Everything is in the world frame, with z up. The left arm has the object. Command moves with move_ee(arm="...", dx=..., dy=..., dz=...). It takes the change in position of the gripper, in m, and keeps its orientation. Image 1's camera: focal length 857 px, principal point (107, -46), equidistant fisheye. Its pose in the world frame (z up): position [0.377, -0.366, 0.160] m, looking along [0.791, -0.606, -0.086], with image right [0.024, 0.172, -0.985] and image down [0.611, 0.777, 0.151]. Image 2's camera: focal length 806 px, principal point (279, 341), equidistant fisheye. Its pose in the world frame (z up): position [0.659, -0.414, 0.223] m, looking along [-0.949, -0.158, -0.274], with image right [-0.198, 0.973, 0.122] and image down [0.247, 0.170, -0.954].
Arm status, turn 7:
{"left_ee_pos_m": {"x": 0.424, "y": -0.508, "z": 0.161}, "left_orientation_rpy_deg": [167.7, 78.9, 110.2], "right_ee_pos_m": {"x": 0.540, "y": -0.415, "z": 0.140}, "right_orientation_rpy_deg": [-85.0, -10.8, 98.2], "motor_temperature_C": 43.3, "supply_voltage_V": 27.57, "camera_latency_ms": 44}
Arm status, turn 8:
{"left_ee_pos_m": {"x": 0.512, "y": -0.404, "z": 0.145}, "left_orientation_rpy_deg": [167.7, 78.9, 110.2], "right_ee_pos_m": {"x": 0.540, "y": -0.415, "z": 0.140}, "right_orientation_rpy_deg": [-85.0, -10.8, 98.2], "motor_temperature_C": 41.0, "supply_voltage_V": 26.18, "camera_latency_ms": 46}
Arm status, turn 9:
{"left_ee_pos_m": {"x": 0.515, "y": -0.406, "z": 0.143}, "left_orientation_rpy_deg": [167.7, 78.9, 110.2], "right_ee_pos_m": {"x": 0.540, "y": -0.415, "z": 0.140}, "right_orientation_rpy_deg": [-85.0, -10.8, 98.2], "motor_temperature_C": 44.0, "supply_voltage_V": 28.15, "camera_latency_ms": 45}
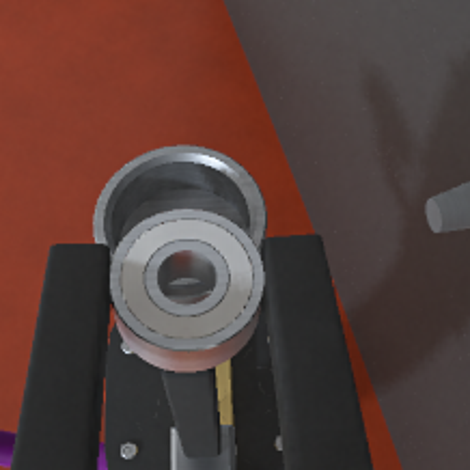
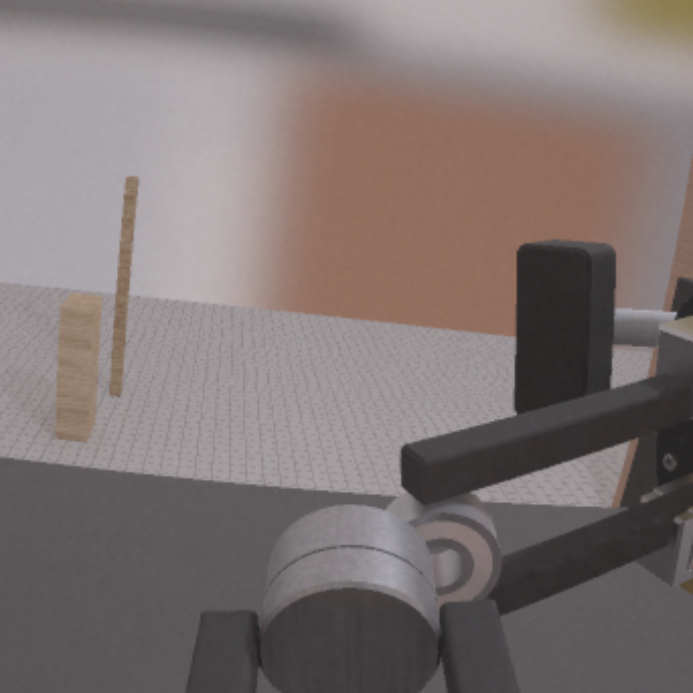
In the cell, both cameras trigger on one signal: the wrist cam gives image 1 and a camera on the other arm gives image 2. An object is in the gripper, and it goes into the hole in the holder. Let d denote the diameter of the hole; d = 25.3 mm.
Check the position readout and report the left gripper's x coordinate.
0.515

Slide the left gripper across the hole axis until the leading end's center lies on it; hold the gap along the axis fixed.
move_ee(arm="left", dx=0.002, dy=-0.017, dz=-0.002)
